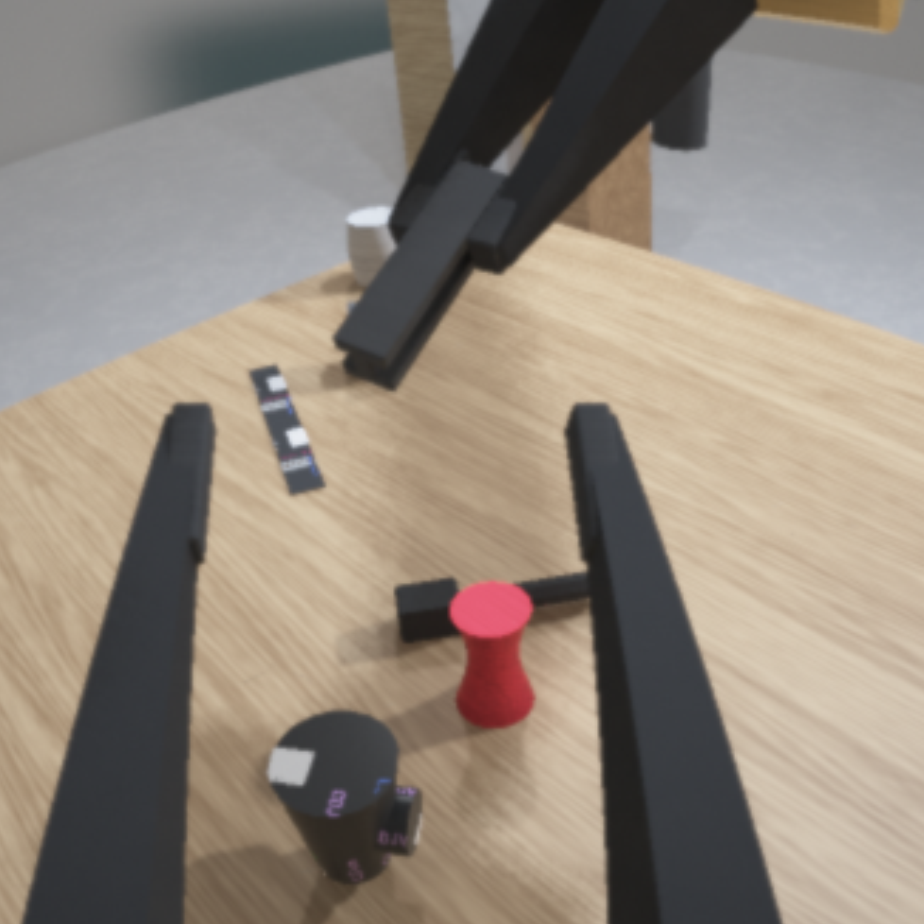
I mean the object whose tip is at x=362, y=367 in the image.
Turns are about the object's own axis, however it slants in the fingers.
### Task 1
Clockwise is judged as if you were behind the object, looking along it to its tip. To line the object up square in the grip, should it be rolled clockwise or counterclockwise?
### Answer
clockwise
